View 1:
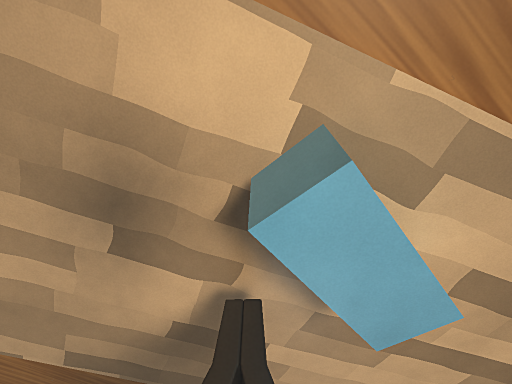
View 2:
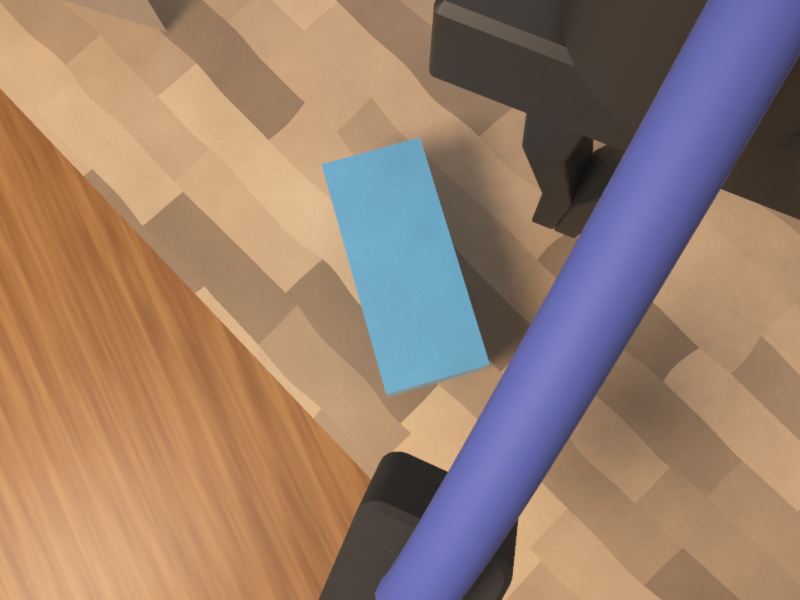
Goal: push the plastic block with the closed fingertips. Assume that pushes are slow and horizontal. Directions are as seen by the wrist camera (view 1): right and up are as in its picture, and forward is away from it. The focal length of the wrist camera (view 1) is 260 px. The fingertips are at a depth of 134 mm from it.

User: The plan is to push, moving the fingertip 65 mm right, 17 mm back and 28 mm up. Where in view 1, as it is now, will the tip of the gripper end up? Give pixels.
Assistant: (386, 269)

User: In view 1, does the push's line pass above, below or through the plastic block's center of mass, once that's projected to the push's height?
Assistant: Below it

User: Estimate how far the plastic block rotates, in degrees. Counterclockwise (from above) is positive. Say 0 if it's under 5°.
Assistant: 40

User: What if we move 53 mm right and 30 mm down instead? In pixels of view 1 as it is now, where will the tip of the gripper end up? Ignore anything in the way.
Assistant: (347, 371)

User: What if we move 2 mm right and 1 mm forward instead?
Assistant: (247, 313)

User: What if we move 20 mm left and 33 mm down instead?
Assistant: (205, 377)

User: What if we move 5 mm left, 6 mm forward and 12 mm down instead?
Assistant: (234, 330)

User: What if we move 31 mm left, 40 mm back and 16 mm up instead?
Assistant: (153, 321)

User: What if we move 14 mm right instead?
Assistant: (270, 313)
